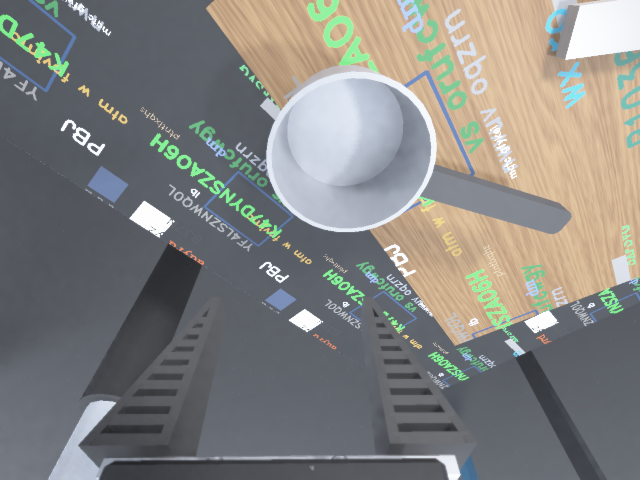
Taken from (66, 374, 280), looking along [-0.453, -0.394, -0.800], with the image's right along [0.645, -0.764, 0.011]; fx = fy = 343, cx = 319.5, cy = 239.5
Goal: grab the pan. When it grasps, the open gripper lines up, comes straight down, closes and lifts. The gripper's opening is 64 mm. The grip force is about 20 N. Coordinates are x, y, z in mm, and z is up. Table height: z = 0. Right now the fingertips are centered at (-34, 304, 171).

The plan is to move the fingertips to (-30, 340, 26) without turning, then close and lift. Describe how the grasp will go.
It's held firmly, and lifts cleanly.

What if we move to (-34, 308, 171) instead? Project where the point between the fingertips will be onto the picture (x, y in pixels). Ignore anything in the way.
(286, 304)

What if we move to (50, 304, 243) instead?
(546, 364)

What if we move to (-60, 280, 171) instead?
(299, 354)

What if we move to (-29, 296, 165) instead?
(314, 301)

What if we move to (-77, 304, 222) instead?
(223, 458)

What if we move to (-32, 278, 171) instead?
(337, 329)

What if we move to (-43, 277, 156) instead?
(325, 317)
